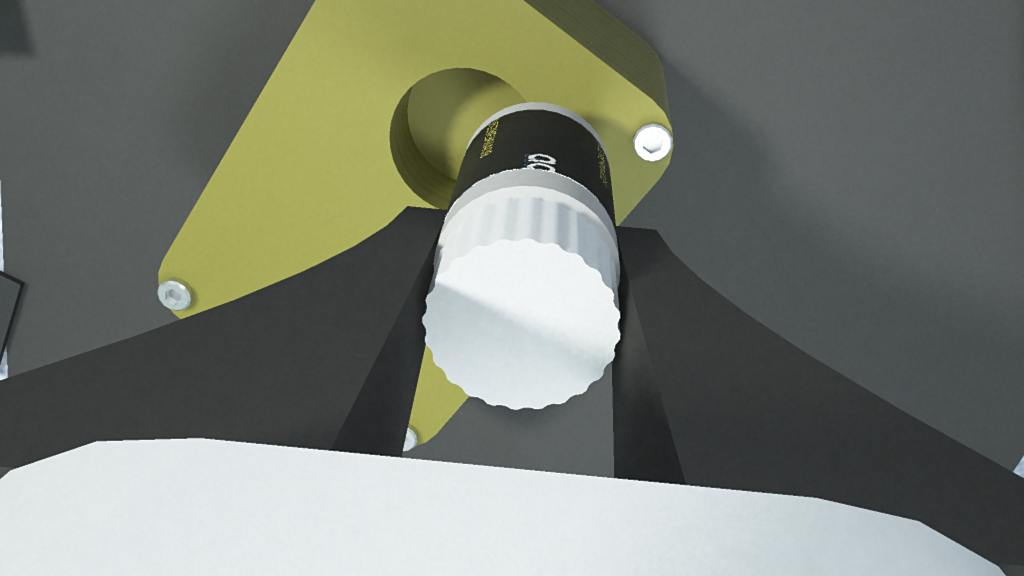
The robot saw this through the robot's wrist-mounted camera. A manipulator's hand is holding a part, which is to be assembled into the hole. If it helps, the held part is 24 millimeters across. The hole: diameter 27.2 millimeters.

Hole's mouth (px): [464, 144]
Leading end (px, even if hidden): [536, 169]
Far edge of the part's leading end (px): [516, 221]
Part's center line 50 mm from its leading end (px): [521, 320]
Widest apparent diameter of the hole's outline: 155 px
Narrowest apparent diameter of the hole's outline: 143 px
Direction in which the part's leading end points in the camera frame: [0.05, -0.47, 0.88]
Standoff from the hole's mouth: 10.8 mm
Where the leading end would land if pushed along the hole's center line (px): [541, 148]
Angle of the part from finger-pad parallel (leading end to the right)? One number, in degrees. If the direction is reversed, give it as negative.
0
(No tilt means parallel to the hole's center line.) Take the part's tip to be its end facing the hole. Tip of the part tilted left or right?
Left
